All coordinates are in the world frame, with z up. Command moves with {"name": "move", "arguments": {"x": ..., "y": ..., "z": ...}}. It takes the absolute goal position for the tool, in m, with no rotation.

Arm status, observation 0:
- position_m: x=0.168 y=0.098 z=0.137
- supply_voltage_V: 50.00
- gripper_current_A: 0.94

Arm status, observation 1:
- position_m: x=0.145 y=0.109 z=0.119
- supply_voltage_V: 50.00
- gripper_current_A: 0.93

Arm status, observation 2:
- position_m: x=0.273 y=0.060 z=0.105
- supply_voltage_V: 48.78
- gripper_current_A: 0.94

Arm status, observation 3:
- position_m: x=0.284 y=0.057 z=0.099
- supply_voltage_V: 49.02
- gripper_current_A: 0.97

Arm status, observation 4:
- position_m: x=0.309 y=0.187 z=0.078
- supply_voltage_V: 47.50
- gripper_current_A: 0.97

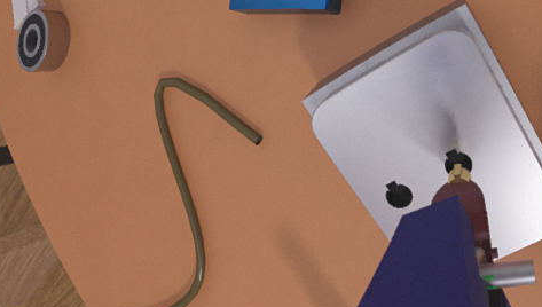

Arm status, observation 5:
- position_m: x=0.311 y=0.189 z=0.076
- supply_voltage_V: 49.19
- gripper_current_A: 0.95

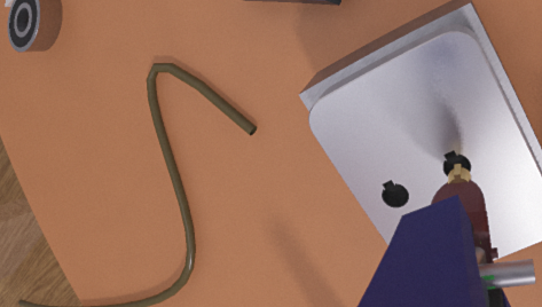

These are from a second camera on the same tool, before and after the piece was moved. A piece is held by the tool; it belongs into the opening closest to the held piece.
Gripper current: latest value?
0.95 A

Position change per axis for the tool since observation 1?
x=0.166 y=0.080 z=-0.043

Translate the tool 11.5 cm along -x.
{"name": "move", "arguments": {"x": 0.196, "y": 0.189, "z": 0.076}}
